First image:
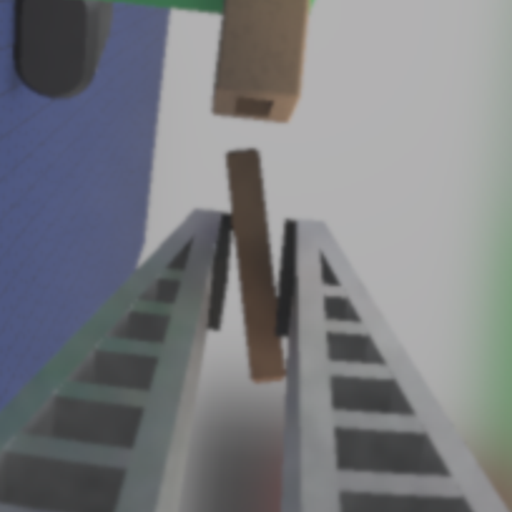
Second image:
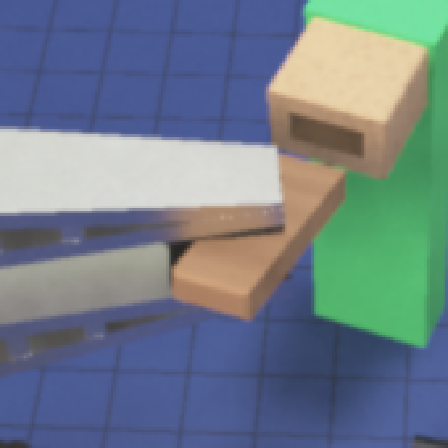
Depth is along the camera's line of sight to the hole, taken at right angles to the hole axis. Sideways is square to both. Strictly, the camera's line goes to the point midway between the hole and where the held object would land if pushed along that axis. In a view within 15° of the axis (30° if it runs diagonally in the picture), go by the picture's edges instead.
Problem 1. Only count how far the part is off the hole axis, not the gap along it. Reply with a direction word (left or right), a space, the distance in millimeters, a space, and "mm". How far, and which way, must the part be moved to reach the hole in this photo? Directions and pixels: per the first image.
right 0.9 mm
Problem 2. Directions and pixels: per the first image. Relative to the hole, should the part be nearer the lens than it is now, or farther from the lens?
Nearer
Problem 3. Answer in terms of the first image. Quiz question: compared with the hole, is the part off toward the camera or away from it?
Away from it
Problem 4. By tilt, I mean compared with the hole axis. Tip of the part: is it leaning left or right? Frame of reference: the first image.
Left.
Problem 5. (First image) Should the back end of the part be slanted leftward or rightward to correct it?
It should be slanted leftward.
